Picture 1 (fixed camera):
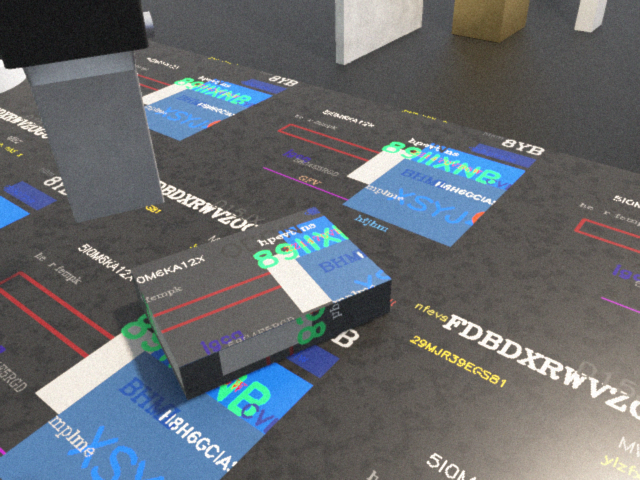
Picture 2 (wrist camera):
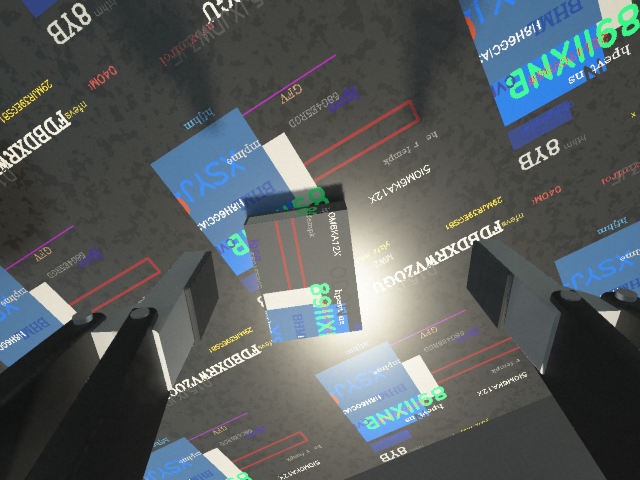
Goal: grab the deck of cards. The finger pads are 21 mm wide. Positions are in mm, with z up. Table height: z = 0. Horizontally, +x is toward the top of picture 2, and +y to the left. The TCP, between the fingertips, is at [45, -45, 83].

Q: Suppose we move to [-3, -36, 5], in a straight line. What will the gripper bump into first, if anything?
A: Nothing
